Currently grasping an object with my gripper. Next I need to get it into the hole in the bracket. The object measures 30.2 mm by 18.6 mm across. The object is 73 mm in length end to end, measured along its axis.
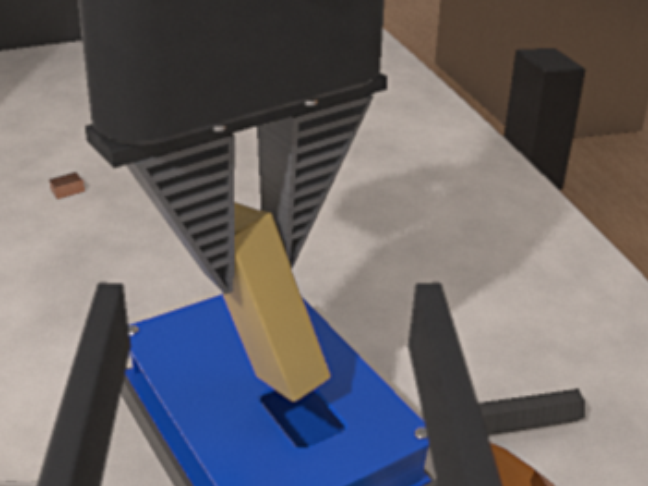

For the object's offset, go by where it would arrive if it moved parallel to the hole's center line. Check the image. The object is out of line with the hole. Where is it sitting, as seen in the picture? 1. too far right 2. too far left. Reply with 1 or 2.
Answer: 2
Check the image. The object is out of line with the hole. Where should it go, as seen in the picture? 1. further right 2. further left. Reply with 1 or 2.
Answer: 1
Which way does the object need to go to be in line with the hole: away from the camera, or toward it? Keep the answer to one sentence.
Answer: It needs to go toward the camera.
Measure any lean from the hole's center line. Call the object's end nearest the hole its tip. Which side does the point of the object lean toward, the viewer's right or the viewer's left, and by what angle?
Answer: The viewer's right, 19°
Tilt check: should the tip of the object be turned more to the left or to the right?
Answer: left
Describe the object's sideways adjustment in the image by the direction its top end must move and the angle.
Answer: Right, 19°
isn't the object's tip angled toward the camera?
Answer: yes
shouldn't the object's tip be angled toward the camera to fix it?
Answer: no
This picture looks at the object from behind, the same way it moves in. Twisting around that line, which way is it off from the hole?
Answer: Counterclockwise.
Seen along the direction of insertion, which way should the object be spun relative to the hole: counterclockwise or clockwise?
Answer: It should be spun clockwise.
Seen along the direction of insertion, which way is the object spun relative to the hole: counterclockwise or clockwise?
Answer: It's spun counterclockwise.
